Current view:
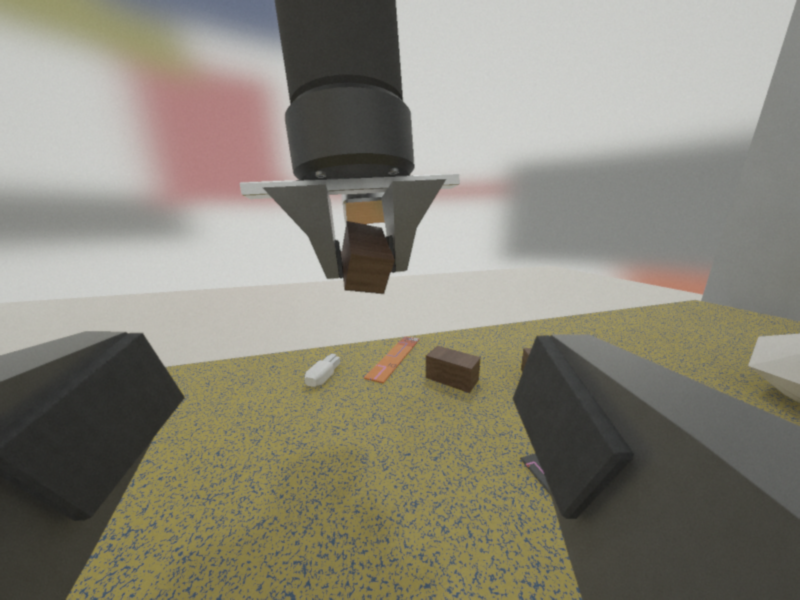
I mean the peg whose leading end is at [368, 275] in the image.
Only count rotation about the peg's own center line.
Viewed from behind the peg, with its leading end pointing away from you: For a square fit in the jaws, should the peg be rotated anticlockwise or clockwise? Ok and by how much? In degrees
clockwise, 15°

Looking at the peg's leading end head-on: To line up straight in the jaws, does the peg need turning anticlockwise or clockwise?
anticlockwise

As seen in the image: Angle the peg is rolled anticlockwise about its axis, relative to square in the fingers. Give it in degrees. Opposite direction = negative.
-15
